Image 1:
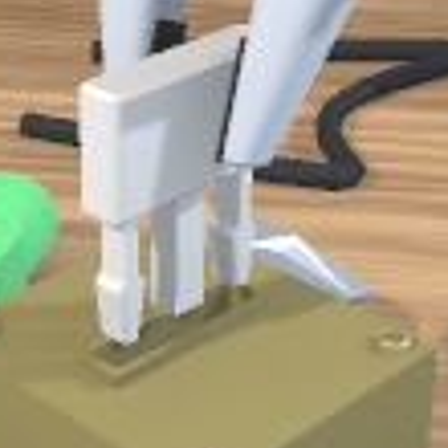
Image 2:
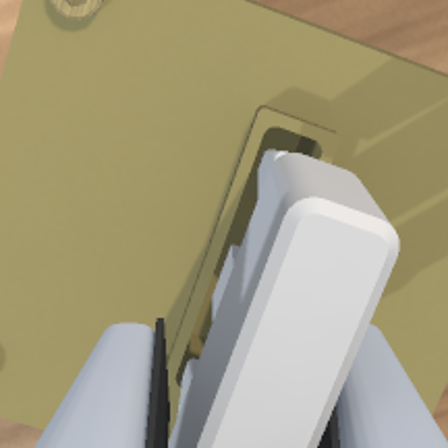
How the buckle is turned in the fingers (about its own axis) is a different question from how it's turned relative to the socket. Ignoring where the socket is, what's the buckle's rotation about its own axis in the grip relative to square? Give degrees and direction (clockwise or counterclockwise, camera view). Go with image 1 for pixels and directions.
20° clockwise
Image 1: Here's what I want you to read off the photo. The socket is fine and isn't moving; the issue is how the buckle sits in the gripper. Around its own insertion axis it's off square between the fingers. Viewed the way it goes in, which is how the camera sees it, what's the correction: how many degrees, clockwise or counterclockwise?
20 degrees counterclockwise
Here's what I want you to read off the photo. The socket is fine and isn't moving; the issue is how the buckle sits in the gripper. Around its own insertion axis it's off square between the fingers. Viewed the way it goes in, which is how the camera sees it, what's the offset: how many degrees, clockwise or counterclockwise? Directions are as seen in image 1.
20 degrees clockwise
